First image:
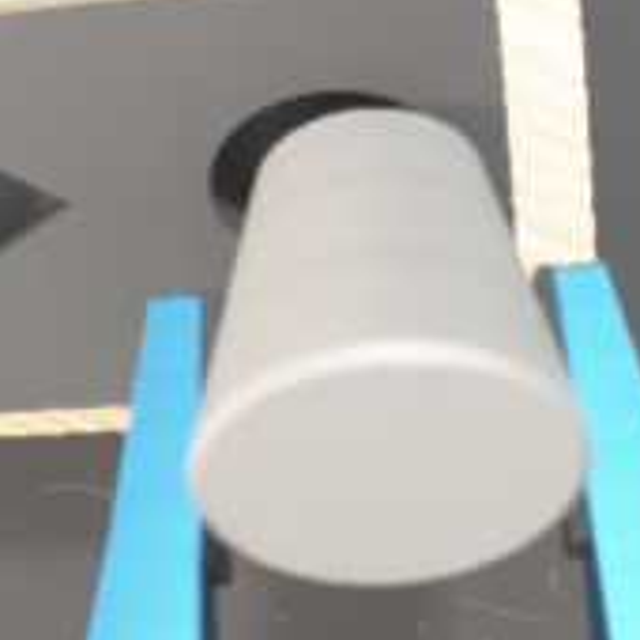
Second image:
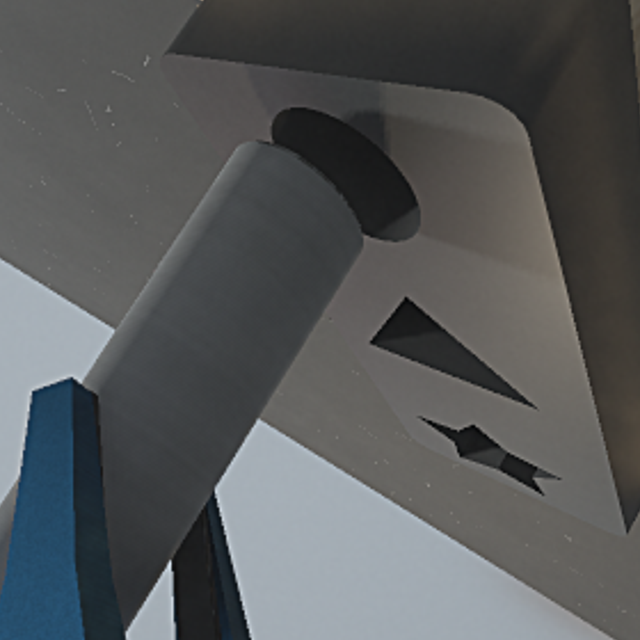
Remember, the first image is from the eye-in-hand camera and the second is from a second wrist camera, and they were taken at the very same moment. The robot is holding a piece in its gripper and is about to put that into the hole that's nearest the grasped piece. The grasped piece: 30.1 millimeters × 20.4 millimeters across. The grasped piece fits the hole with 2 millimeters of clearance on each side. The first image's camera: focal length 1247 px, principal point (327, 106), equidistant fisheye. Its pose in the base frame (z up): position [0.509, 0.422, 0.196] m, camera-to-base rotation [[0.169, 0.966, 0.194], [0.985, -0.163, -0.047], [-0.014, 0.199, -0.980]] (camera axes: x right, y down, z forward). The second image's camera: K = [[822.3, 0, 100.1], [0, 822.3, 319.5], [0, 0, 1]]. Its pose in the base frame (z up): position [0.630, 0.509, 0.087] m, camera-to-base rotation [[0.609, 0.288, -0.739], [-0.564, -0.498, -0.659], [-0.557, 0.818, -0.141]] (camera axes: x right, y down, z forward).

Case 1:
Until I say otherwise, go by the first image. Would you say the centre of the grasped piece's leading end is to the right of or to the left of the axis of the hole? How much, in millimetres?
5 mm right
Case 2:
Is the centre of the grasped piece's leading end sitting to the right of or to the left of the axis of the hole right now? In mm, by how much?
5 mm right
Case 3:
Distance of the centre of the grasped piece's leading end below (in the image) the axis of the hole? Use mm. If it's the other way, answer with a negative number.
-1
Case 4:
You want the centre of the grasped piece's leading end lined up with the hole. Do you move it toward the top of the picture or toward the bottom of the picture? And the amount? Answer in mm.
1 mm down
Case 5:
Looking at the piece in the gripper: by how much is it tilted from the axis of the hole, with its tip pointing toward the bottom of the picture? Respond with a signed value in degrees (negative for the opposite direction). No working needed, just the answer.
-1
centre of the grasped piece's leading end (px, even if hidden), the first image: (370, 183)
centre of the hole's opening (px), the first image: (331, 178)
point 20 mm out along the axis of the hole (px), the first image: (329, 220)
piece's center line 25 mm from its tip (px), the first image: (374, 244)
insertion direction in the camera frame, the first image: [0.01, -0.20, 0.98]
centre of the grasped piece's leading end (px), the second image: (301, 199)
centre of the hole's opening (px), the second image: (344, 179)
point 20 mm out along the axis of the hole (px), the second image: (278, 282)
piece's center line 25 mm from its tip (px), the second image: (214, 335)
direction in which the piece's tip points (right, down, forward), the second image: [0.55, -0.82, 0.15]
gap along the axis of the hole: 8 mm
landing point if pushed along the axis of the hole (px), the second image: (329, 157)
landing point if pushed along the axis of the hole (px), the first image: (368, 168)
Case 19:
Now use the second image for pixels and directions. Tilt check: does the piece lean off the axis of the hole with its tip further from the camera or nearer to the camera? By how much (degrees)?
0°
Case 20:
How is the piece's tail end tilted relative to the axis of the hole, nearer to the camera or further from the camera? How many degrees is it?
0°
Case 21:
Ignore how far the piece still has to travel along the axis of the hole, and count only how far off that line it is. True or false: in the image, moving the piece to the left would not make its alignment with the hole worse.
False
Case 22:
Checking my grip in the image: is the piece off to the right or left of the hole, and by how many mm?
Left, 4 mm
